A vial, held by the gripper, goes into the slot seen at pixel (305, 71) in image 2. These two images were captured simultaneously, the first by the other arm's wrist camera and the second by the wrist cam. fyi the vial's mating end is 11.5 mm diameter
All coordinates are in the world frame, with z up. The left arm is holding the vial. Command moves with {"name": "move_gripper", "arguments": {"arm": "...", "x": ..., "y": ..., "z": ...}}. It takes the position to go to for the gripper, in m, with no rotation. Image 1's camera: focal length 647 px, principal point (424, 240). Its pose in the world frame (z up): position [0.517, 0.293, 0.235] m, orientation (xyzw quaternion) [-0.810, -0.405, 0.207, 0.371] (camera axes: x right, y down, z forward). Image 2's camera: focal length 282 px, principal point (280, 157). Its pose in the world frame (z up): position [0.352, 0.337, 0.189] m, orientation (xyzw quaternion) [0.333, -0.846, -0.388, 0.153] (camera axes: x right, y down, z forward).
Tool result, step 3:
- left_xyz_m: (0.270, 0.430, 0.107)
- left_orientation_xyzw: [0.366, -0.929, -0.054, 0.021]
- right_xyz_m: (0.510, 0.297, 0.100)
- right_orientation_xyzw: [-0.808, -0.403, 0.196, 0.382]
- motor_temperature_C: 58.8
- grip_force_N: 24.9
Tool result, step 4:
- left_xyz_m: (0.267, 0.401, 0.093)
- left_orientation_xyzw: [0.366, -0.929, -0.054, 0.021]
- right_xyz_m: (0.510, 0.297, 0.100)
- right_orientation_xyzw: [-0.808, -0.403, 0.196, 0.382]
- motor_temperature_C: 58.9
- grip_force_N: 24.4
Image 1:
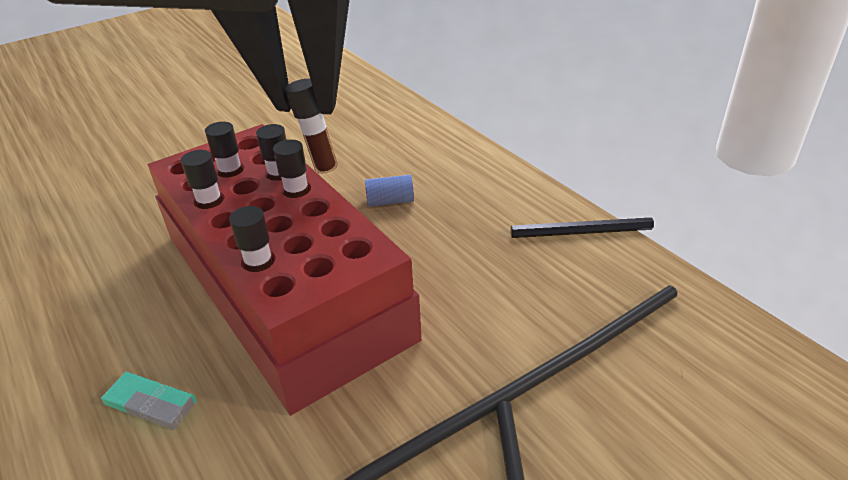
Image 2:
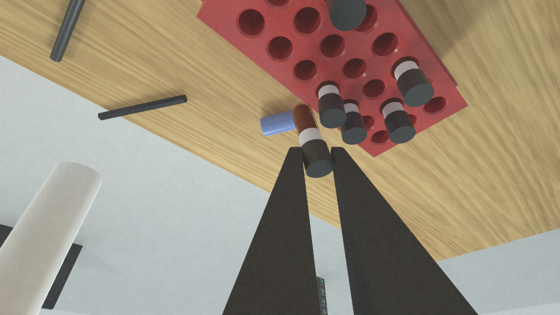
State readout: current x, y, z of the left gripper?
(0.267, 0.401, 0.093)
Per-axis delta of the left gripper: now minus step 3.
(-0.003, -0.029, -0.014)
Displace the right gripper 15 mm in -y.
{"name": "move_gripper", "arguments": {"arm": "right", "x": 0.510, "y": 0.282, "z": 0.100}}
